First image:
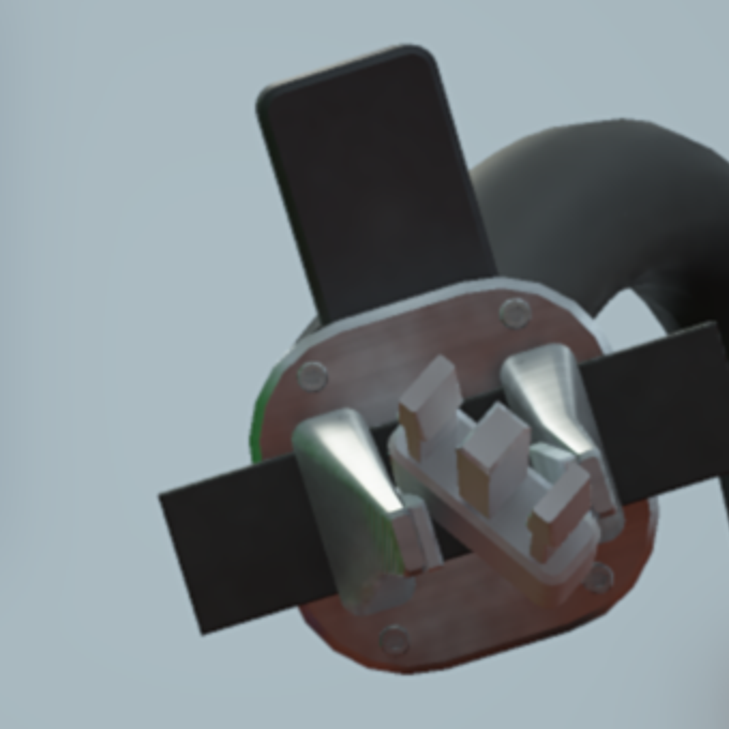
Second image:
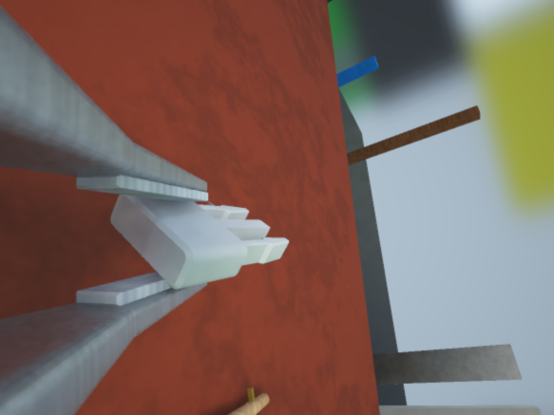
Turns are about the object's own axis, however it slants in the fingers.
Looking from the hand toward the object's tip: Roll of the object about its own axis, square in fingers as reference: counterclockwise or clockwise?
Clockwise
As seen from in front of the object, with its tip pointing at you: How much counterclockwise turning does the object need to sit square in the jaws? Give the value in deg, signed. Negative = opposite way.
-32
